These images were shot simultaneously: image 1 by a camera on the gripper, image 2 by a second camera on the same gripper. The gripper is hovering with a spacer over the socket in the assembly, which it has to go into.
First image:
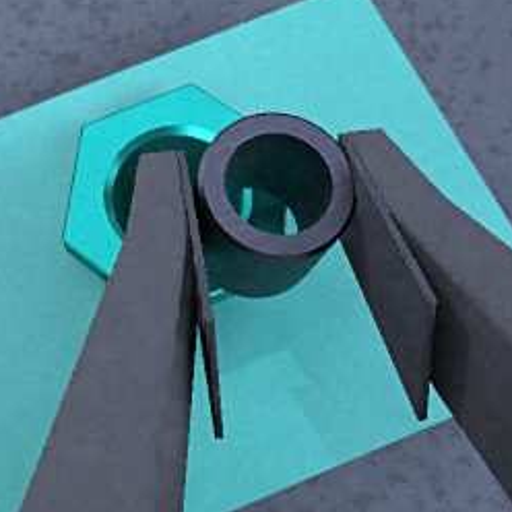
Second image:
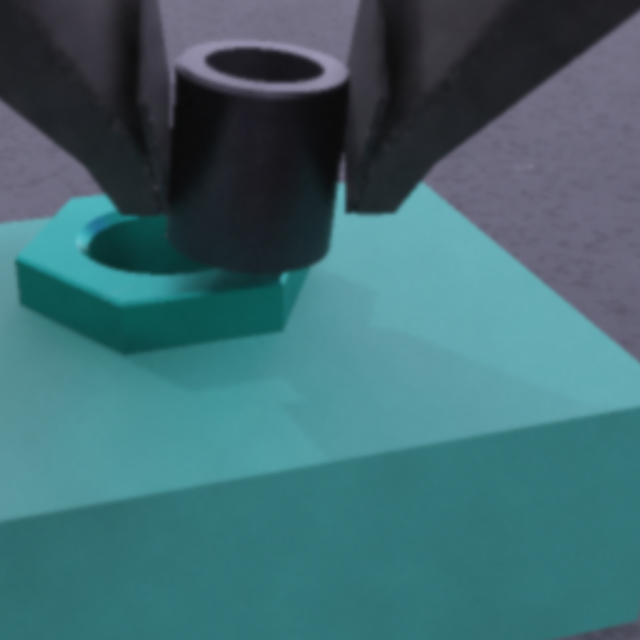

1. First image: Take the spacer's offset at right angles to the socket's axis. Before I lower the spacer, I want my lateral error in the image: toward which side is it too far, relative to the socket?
The right.
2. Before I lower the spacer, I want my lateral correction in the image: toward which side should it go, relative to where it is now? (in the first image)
The left.
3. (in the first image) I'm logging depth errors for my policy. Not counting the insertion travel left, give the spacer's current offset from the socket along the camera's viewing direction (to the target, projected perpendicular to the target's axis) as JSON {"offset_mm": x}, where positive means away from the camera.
{"offset_mm": -6.1}
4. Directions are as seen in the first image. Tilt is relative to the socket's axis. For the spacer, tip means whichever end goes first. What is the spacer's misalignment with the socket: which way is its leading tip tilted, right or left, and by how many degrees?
Left, 5 degrees
